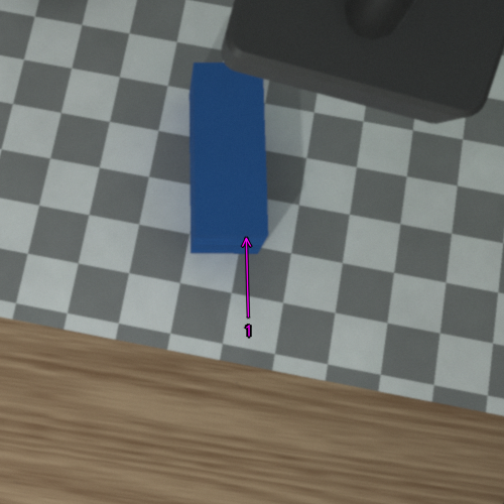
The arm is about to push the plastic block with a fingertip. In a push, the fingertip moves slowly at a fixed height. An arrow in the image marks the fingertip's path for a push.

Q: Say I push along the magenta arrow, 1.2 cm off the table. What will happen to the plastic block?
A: It slides along with almost no turn.
